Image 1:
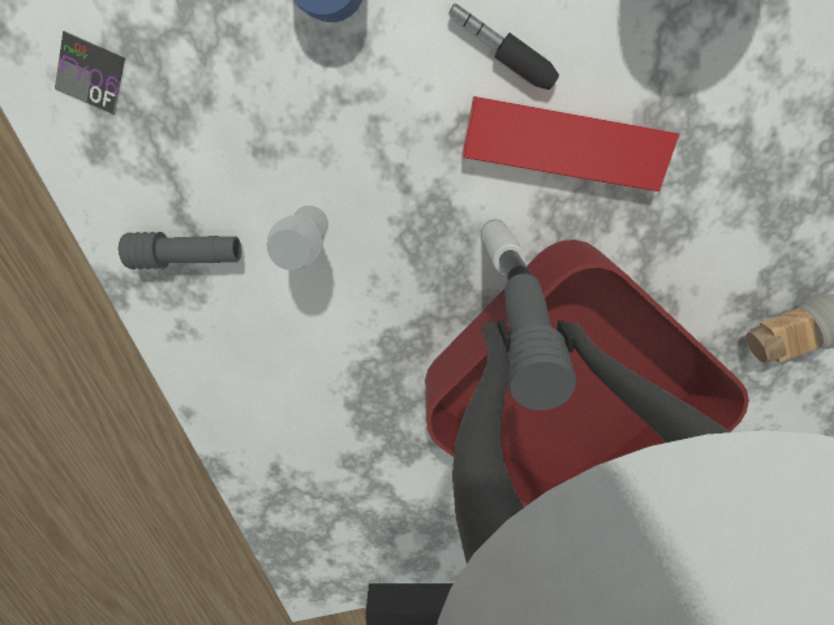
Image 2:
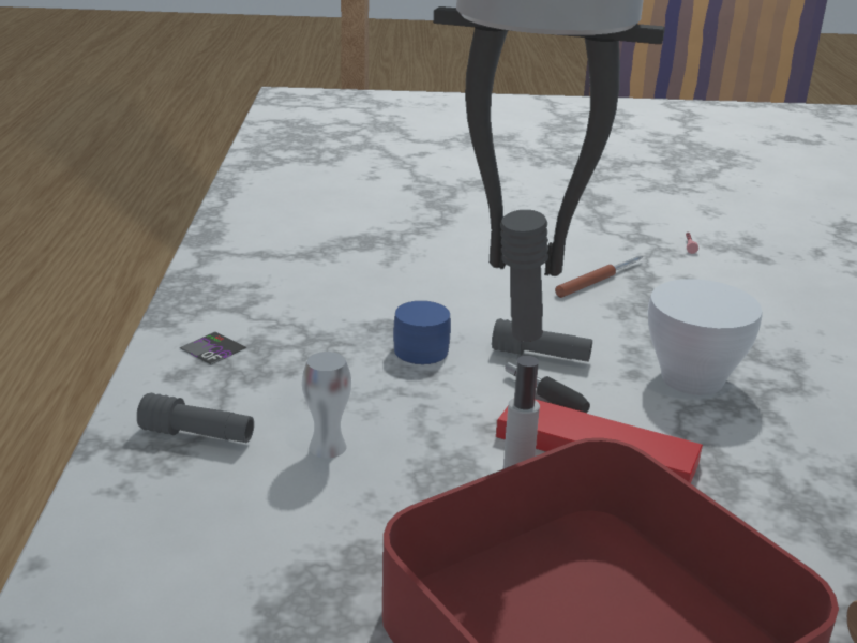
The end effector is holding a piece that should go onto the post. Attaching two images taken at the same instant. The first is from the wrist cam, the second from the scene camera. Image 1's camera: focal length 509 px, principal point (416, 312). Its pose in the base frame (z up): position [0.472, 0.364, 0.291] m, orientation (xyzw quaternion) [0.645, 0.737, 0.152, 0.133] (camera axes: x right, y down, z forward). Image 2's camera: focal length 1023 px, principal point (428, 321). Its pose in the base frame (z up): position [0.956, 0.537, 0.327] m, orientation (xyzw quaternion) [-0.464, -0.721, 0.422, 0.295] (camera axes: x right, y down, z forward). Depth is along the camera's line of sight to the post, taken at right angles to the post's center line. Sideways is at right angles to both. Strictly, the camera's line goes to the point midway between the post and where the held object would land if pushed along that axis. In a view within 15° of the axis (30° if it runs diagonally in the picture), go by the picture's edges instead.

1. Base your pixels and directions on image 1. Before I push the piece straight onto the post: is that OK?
Not yet. Swing the piece's rear end 8 deg to the right and 5 deg nearer to the camera, pivoting on its leading end. Shift the piece 1.3 mm to the right and 0.8 mm further from the camera. Then push it straight on.
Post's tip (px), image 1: (519, 277)
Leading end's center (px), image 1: (522, 289)
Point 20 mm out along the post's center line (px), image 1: (528, 293)
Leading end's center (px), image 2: (527, 333)
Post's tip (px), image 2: (528, 360)
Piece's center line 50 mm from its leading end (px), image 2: (524, 243)
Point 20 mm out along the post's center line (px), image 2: (531, 324)
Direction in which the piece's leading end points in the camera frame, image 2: [0.08, 0.81, 0.57]
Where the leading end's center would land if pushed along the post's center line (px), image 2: (525, 360)
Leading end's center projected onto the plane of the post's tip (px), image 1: (515, 277)
